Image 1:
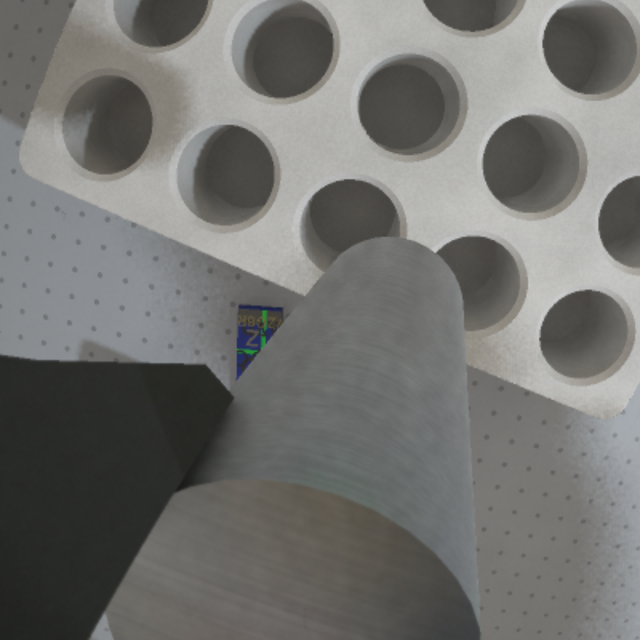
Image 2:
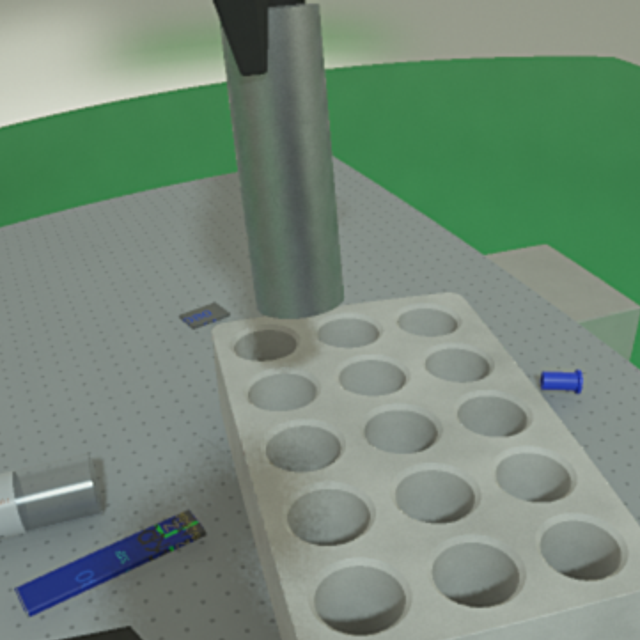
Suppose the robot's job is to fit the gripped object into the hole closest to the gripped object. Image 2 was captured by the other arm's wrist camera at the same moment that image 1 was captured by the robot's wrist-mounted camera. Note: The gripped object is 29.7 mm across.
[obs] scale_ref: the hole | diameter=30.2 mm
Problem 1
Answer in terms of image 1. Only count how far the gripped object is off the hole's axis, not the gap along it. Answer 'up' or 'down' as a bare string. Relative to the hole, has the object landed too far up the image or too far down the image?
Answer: down

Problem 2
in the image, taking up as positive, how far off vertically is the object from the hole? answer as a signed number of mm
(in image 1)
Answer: -5.5 mm

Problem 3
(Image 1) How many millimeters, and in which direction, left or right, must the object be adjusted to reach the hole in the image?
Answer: 9.3 mm, left

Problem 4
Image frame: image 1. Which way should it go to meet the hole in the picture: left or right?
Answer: Left

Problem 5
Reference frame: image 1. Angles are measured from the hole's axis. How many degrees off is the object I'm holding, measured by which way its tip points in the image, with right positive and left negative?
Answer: 7.0°

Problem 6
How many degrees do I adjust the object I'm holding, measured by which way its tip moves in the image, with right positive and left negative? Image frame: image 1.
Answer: -7.0°

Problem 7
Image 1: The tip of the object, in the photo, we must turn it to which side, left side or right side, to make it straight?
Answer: left
